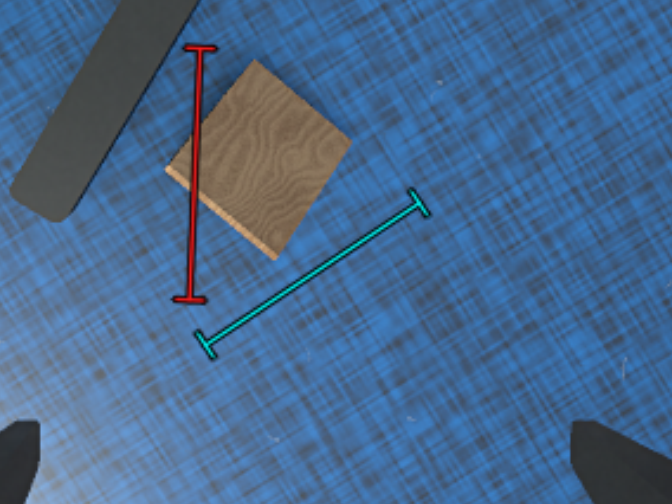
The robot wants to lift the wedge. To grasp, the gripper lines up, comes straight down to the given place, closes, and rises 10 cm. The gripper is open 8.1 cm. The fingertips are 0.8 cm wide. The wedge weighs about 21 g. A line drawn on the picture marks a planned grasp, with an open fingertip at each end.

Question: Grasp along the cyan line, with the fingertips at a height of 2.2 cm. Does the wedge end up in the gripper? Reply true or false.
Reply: false
